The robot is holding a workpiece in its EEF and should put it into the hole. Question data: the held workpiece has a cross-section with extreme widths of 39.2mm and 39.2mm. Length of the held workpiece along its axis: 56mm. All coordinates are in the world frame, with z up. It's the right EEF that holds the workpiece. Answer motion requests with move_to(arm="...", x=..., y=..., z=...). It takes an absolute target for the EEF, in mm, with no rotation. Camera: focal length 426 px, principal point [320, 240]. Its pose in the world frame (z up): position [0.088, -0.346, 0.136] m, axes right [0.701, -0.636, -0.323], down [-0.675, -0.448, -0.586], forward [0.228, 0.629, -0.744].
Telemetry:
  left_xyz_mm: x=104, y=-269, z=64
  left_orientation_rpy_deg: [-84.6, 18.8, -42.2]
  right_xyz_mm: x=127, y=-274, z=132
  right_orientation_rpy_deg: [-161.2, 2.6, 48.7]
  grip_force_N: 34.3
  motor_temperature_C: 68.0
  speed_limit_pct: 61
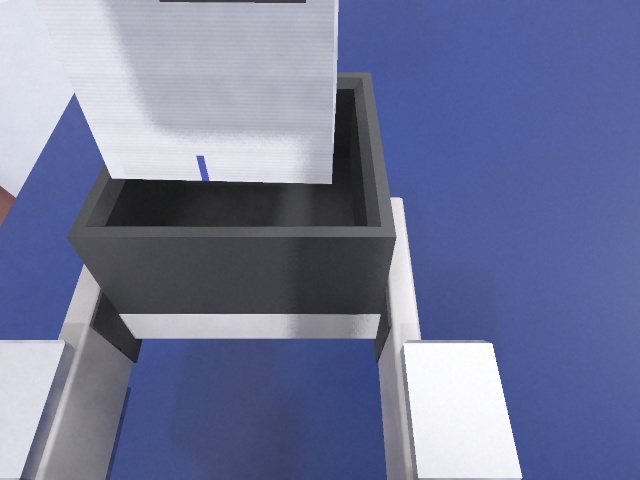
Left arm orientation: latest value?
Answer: [-84.6, 18.8, -42.2]
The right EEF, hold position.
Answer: move_to(arm="right", x=127, y=-274, z=132)
